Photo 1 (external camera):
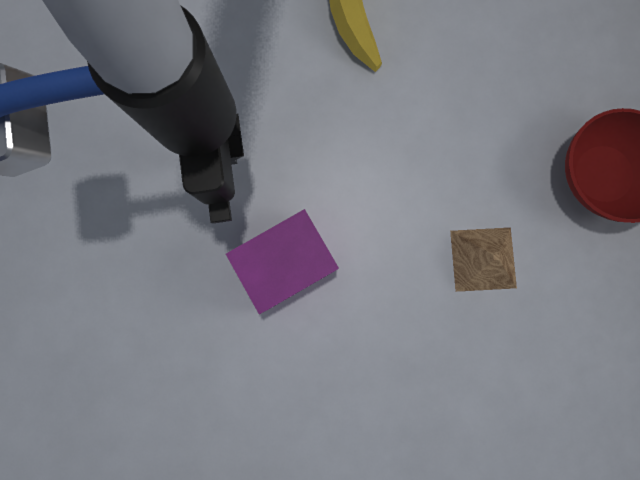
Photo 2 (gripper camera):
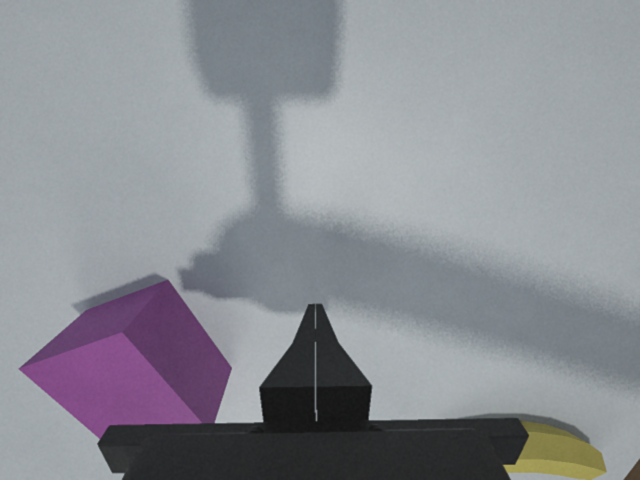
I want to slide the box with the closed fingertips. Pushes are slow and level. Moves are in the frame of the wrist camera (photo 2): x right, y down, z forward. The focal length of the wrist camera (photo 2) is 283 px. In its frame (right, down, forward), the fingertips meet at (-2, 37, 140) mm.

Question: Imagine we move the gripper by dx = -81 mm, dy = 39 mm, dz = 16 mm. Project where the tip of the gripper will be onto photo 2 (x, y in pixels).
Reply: (168, 377)

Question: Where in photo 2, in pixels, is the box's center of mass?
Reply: (145, 368)

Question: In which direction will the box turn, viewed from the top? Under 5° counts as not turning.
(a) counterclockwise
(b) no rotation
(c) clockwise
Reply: c

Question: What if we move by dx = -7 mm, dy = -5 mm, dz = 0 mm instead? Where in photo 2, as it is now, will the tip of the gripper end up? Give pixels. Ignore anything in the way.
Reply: (300, 303)

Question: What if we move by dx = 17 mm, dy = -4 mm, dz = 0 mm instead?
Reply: (350, 307)

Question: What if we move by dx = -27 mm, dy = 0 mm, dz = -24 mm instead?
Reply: (247, 329)
